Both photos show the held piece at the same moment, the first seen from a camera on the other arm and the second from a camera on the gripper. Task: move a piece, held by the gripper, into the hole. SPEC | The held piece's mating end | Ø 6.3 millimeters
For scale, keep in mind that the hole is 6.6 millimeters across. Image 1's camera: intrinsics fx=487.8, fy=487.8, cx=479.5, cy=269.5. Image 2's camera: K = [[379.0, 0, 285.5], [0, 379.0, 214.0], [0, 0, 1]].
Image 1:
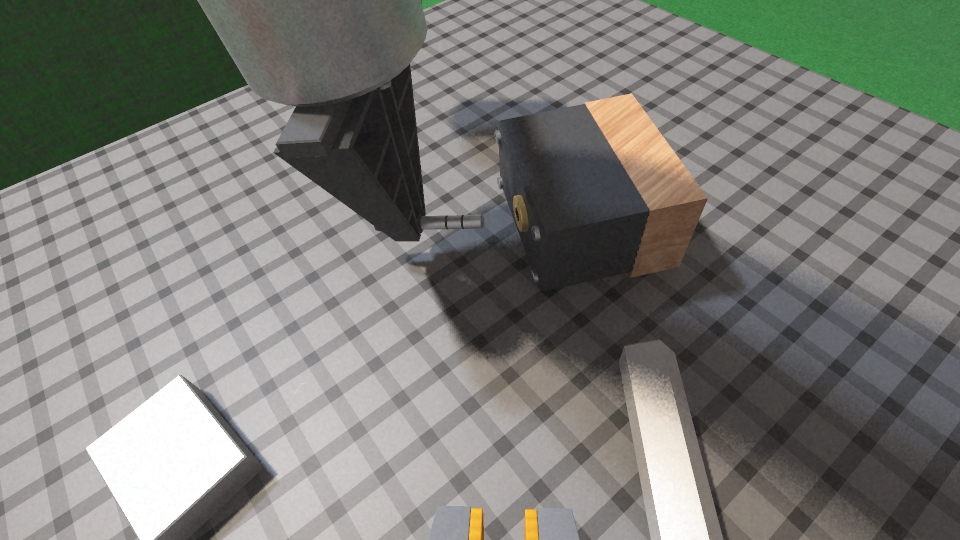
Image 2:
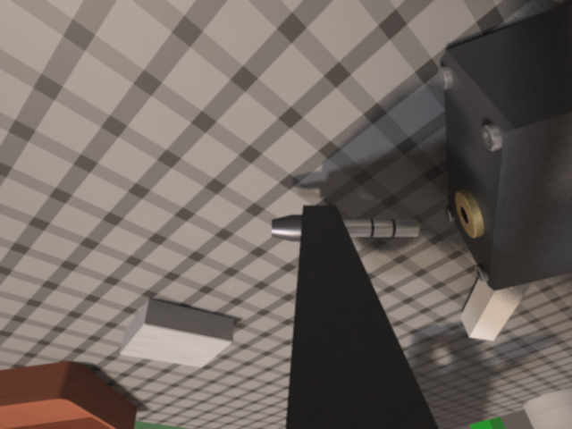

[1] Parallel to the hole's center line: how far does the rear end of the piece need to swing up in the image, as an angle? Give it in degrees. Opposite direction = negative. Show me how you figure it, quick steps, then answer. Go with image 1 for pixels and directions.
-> Tip at (483, 221)
30 mm back along its center line: (420, 222)
If it were straight, that would be at (419, 235)
The difference has a component of 11.9 px up in the image
At about 2.19 px/mm, that's 11.9 / 2.19 = 5.4 mm
Its rear end leans asin(5.4 / 30) = 10° that way, so its tip points down in the image
Answer: -10
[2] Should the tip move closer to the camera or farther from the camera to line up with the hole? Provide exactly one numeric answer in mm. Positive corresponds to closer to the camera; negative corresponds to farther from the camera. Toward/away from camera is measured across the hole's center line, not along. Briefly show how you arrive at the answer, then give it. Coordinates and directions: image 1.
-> Image 1: tip at (483, 221), hole at (517, 214)
Image 2: tip at (418, 227), hole at (464, 214)
Let g be the gap along the axis, d the offset away from image 1's camera, and s the offset downward in image 1
s ≈ 0.0 mm
In image 1 it looks 15.6 mm out along the axis: 0.98 g + 0.17 d = 15.6
In image 2 it looks 0.0 mm across the axis (down is positive): -0.99 d - 0.11 s = 0.0
Solving: g = 15.9 mm, d = 0.0 mm
Answer: 0.0
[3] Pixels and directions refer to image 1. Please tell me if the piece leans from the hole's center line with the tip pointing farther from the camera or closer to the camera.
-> closer
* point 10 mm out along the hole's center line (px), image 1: (496, 218)
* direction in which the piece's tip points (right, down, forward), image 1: [0.98, 0.00, -0.20]
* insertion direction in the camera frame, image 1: [0.97, -0.21, 0.08]
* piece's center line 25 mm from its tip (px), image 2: (348, 227)
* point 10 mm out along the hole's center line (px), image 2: (435, 223)
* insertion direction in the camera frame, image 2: [0.94, -0.29, -0.18]
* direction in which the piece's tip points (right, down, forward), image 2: [1.00, 0.00, 0.00]
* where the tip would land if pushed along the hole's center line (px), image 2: (464, 214)
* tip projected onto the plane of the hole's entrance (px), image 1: (517, 214)
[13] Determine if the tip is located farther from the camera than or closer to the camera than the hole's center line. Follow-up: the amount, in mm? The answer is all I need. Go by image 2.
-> 0.0 mm
